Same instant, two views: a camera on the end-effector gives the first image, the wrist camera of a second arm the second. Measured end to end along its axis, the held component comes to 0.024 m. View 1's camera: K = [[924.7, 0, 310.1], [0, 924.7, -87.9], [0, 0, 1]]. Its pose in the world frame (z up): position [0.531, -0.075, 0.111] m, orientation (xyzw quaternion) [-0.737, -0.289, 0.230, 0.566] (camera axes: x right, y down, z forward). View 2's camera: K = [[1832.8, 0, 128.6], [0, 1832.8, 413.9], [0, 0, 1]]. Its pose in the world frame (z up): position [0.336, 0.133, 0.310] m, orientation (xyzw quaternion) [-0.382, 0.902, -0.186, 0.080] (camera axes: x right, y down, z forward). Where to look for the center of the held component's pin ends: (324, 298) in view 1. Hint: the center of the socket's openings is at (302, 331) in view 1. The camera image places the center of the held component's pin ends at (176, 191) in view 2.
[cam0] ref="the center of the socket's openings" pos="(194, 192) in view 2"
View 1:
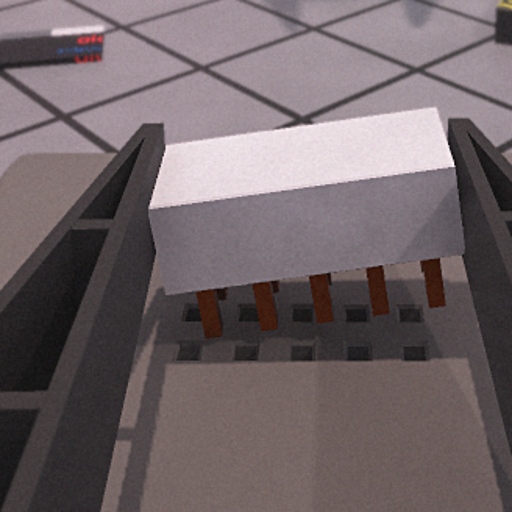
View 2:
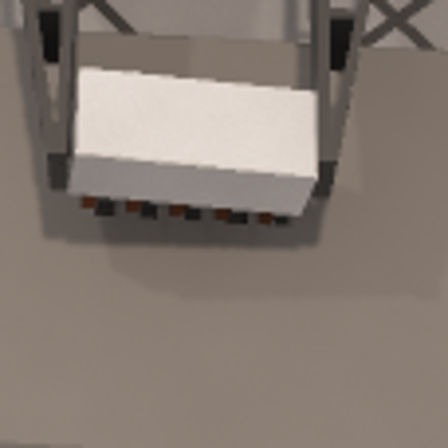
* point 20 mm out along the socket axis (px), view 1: (299, 209)
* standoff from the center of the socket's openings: 3.9 mm
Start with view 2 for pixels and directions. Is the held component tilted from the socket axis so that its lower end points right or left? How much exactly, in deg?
8° left
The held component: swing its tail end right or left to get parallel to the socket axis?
left
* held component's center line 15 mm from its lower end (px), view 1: (309, 208)
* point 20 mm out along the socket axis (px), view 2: (198, 134)
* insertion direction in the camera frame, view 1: [0.01, 0.97, 0.25]
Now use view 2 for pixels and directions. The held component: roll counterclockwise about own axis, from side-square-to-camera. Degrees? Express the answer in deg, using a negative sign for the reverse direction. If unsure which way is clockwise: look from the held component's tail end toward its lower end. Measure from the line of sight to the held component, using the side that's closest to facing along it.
14
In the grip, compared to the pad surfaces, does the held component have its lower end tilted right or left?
left
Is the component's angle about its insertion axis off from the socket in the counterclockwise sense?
Yes.
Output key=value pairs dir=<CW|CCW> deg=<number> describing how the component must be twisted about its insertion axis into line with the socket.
dir=CW deg=2
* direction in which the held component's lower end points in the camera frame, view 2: [-0.13, 0.38, 0.91]
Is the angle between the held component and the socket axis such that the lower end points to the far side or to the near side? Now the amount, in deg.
0°
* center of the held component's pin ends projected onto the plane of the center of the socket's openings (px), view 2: (176, 202)
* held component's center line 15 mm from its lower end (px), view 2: (190, 148)
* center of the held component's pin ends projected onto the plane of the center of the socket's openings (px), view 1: (324, 321)
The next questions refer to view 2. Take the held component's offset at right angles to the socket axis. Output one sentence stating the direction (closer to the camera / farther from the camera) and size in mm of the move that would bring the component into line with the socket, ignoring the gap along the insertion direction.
Move it 2.1 mm farther from the camera.
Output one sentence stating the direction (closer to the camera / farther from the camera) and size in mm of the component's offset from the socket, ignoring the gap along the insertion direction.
The component is 2.1 mm closer to the camera.
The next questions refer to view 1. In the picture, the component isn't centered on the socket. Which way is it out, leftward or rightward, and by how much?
Rightward, 3.3 mm
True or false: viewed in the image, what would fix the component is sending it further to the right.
False
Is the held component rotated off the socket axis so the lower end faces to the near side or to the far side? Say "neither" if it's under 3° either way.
neither
